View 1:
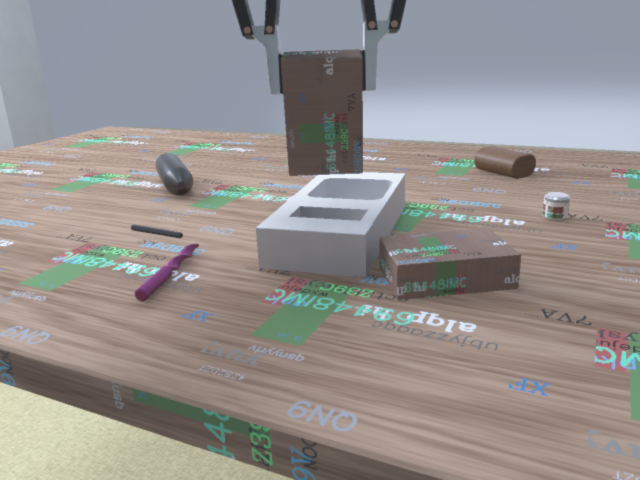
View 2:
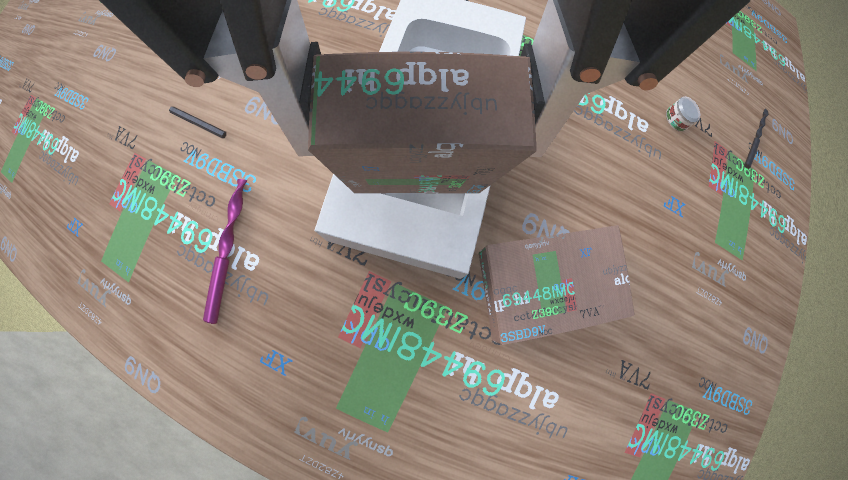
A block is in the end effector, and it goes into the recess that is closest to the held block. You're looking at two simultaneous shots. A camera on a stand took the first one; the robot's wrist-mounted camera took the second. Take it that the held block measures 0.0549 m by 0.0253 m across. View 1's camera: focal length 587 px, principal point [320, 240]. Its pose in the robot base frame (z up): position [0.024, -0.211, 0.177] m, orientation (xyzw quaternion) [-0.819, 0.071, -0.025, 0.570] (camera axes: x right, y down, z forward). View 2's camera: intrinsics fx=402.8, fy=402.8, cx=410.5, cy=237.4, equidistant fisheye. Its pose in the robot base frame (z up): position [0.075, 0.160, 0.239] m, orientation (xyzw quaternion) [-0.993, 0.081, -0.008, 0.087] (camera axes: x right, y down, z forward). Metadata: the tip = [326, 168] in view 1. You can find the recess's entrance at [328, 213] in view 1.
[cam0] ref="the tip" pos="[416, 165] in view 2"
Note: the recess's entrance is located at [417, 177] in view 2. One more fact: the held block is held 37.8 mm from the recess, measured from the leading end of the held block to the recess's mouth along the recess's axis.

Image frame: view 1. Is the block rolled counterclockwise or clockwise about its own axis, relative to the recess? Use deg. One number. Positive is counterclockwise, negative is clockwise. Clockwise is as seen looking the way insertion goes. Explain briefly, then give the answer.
Across its tip, its midline runs from [291, 169] to [360, 167]
Matched to the recess, that would run from [293, 166] to [360, 171]
So it's rolled about 16° counterclockwise
Answer: 16

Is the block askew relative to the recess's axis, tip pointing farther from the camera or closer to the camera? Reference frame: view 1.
farther

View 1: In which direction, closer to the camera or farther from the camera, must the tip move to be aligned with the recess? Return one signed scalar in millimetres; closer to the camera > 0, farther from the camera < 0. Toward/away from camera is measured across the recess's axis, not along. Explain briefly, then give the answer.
View 1: tip at [326, 168], recess at [328, 213]
View 2: tip at [416, 165], recess at [417, 177]
Let g be the gap along the axis, d the offset away from view 1's camera, and s the offset to the right in view 1
s ≈ -1.0 mm
In view 1 it looks 33.7 mm out along the axis: 0.95 g + 0.31 d = 33.7
In view 2 it looks 5.3 mm out along the axis: 0.32 g + 0.95 d + 0.07 s = 5.3
Solving: g = 37.8 mm, d = -7.1 mm
Answer: -7.1
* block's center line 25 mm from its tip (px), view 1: [324, 137]
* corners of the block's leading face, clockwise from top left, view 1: [292, 164], [360, 161], [361, 173], [290, 175]
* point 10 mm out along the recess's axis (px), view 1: [328, 201]
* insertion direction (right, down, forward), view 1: [0.04, 0.94, 0.35]
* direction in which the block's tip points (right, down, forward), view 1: [0.04, 0.87, 0.49]
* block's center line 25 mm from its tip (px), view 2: [418, 152]
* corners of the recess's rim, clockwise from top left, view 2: [373, 140], [475, 167], [462, 216], [358, 187]
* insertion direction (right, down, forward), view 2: [0.00, 0.17, 0.98]
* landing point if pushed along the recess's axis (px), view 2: [415, 189]
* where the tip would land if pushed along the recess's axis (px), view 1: [327, 215]
